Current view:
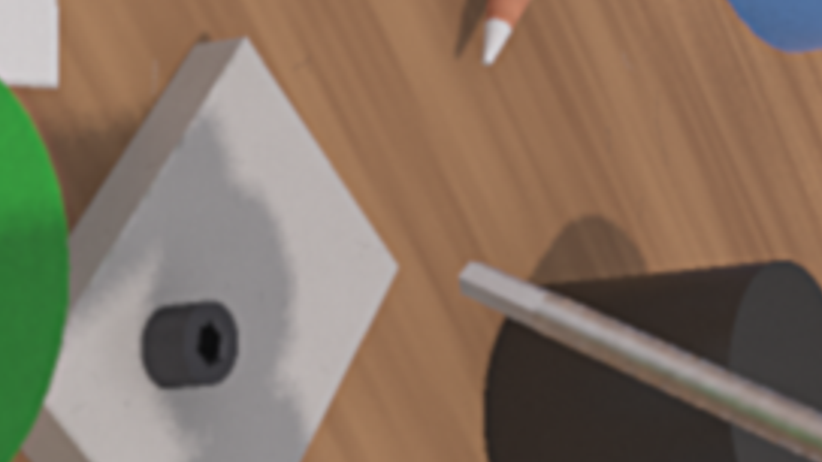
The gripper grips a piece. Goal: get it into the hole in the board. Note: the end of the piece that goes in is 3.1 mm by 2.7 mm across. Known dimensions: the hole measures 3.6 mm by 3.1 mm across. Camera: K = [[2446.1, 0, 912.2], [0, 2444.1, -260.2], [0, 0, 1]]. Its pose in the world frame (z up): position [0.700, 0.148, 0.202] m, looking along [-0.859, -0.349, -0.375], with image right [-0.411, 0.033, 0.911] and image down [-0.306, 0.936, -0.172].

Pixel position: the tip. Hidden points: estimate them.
(471, 277)
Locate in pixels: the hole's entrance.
(212, 342)
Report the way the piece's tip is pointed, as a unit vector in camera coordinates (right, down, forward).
[-0.72, -0.13, 0.68]
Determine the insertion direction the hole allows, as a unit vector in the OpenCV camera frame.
[-0.91, 0.17, 0.38]
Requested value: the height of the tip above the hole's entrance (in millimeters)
27.7 mm
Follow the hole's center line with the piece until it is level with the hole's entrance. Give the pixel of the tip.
(198, 307)
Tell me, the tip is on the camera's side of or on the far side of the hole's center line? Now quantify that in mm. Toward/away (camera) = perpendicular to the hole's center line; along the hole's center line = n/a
Camera's side, 1.6 mm
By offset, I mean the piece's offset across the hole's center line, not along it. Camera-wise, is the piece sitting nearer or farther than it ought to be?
nearer
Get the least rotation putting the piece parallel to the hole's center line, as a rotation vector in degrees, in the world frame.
[23, -15, 0]
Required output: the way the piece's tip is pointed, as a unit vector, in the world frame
[-0.25, -0.38, -0.89]
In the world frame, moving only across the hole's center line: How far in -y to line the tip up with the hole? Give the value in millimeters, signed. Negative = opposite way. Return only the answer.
-2.8
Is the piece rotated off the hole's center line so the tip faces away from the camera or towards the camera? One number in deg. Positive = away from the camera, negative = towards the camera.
+19
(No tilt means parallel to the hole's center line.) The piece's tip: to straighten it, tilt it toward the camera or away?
Toward, by 19°.
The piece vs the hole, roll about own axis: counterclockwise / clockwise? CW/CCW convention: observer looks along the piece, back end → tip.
Clockwise
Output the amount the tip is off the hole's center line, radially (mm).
3.5 mm
